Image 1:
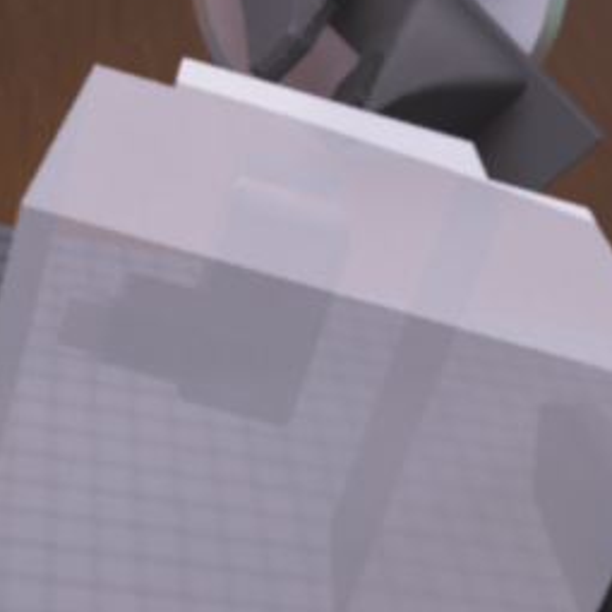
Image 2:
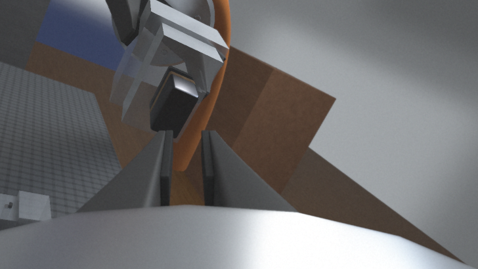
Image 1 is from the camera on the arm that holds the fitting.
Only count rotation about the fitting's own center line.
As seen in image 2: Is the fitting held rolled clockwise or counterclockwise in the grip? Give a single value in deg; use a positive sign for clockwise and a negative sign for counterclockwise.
-16
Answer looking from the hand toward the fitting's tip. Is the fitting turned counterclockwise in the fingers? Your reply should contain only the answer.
no
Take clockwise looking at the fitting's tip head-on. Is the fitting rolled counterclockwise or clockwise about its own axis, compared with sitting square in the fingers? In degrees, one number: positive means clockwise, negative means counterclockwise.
-16
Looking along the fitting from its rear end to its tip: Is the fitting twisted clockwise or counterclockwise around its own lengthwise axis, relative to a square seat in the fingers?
clockwise
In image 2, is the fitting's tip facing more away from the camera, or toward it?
toward
